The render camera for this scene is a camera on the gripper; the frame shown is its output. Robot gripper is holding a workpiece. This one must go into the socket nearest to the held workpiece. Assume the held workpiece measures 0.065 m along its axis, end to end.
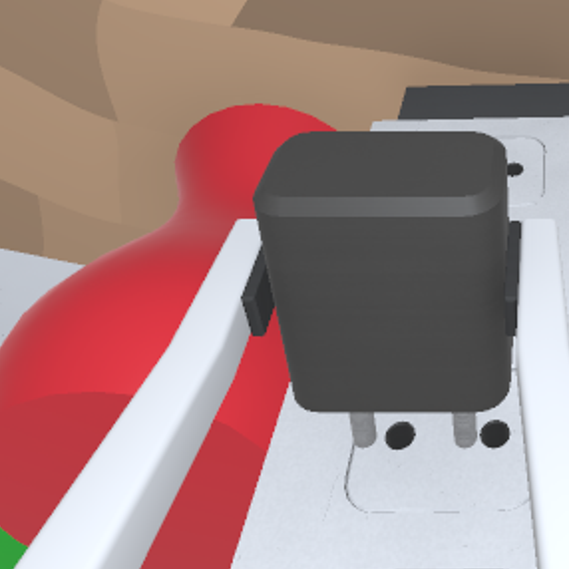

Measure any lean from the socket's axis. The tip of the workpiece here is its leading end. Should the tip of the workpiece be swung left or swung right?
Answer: It should be swung right.
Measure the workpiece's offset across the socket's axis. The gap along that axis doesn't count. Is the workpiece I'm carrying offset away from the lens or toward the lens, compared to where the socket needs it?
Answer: It's offset toward the lens.
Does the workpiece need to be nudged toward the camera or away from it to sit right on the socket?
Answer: Away from it
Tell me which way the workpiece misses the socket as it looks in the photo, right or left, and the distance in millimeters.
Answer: Left, 6.1 millimeters
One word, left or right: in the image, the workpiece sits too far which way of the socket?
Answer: left
